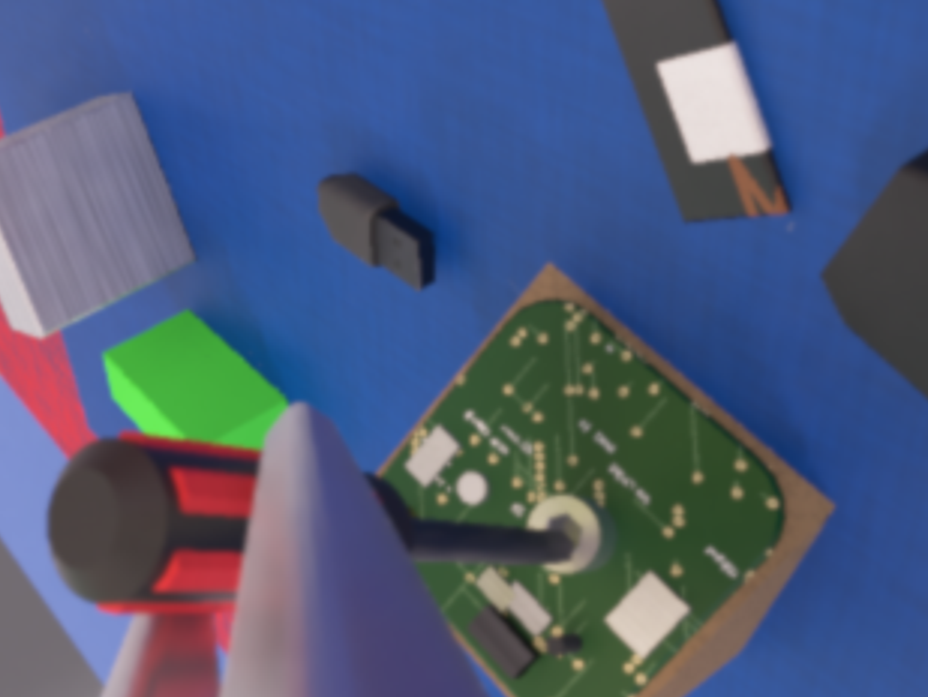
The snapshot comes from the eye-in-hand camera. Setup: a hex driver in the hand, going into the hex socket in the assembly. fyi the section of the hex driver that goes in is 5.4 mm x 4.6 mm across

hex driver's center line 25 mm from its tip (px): (483, 543)

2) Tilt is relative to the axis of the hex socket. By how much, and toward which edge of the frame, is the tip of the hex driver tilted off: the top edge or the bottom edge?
2° toward the bottom edge
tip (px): (559, 548)
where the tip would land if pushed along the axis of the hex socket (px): (562, 548)
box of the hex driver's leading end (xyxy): [544, 531, 575, 564]
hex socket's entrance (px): (562, 533)
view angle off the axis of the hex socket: 22°

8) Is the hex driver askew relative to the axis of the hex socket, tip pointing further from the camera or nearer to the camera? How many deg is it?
2° nearer

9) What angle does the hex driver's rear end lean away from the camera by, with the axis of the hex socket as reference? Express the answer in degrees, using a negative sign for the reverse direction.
2
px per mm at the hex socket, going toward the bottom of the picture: 6.7
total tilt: 2°
